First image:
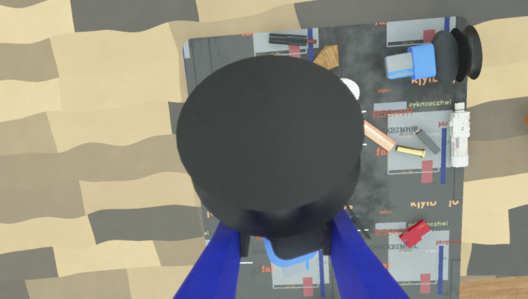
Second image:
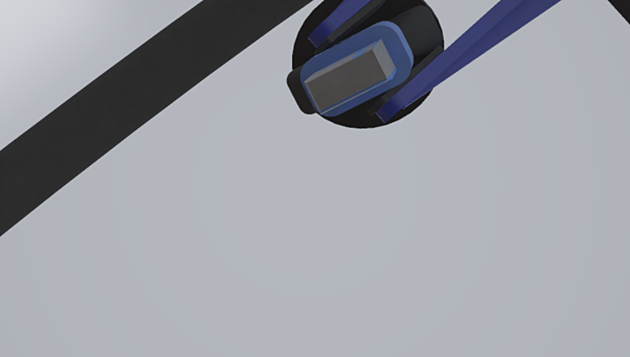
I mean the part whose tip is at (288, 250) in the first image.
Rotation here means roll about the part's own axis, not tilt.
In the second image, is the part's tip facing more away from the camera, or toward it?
Toward
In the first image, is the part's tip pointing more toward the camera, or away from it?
Away
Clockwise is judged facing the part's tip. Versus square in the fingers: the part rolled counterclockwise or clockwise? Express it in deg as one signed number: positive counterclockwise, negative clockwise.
-16
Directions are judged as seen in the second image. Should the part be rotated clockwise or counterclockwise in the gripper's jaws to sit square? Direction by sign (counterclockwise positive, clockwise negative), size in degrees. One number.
16
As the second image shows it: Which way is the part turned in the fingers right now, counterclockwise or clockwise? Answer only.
Clockwise
